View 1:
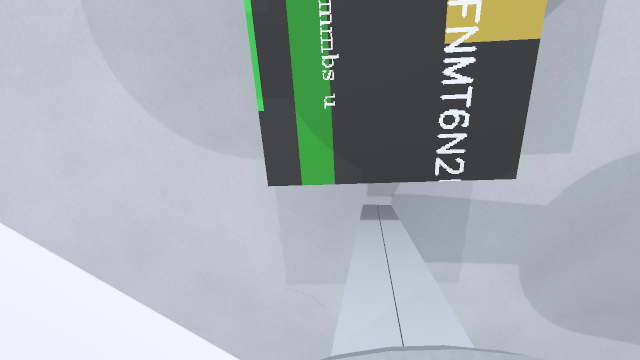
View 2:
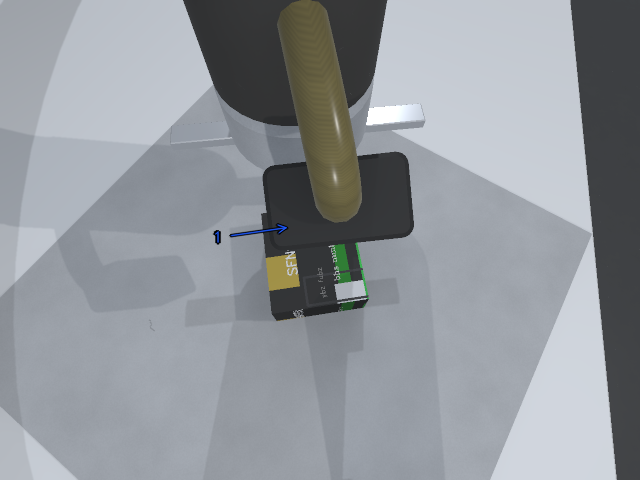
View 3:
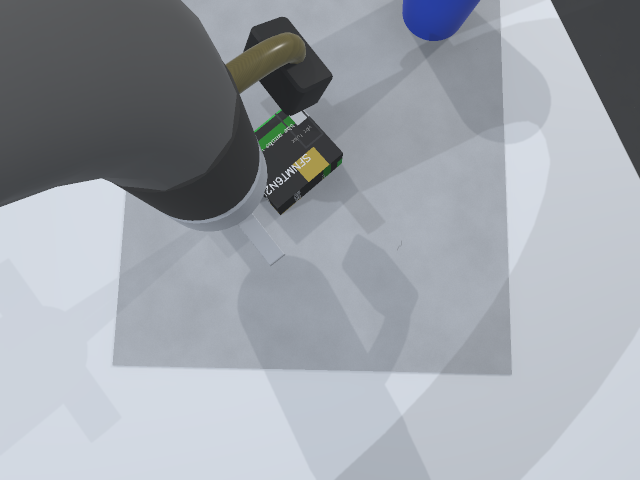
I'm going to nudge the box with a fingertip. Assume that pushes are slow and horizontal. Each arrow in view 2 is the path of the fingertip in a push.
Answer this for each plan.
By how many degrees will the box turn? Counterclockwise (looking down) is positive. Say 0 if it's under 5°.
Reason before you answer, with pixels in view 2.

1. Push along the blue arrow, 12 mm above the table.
Center of mass: [312, 261]
Path: [231, 235] to [286, 227]
Looking along the push, its line passes 25 mm left of the center of mass.
Pushing on the left turns it clockwise.
Answer: -18
